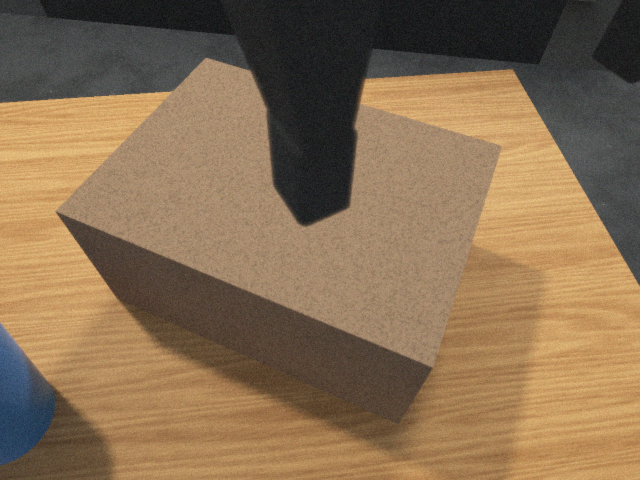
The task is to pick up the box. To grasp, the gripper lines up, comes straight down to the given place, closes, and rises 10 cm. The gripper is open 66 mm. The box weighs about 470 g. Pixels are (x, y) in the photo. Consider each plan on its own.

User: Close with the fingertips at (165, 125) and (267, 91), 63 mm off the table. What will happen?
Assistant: It slips out as the fingers close.

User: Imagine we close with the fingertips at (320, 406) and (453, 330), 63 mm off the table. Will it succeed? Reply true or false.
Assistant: false

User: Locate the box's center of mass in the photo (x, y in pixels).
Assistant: (295, 227)
